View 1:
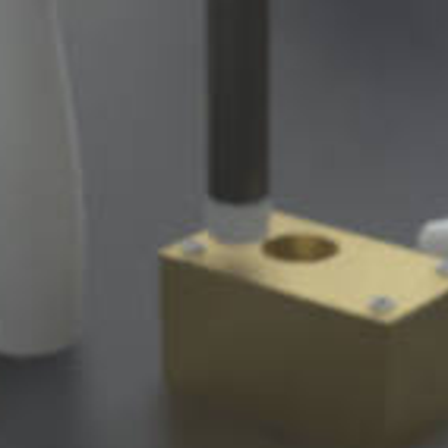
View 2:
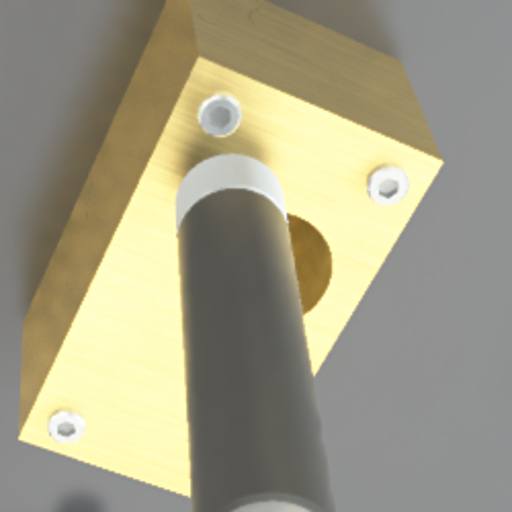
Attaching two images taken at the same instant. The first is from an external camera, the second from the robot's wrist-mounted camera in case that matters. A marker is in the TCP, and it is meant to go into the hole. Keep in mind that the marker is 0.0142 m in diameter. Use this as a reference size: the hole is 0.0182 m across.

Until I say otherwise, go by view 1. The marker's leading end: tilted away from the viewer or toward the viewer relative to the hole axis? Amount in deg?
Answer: Away, 1.6°
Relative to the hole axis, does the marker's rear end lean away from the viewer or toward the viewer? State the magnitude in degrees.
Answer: Toward, 1.6°
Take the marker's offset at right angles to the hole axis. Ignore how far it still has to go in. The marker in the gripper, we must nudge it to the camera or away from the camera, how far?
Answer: Away from the camera, 3 mm.
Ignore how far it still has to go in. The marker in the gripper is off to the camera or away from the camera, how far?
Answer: To the camera, 3 mm.
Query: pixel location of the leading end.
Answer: (238, 235)
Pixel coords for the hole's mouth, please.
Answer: (300, 248)
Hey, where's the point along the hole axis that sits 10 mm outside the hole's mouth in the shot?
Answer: (300, 207)
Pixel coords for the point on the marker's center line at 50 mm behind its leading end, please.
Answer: (237, 27)
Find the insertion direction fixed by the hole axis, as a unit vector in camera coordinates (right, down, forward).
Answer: [0.02, 0.93, 0.37]
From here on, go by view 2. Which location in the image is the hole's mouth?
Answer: (267, 271)
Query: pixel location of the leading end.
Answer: (228, 201)
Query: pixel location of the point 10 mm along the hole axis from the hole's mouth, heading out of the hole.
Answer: (275, 308)
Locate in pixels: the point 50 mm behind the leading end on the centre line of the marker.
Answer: (253, 421)
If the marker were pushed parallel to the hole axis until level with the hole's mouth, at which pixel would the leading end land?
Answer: (226, 186)
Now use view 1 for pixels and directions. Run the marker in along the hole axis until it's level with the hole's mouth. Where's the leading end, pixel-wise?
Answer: (238, 253)
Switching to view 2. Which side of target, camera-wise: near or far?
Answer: Near.
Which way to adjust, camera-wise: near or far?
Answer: Far.
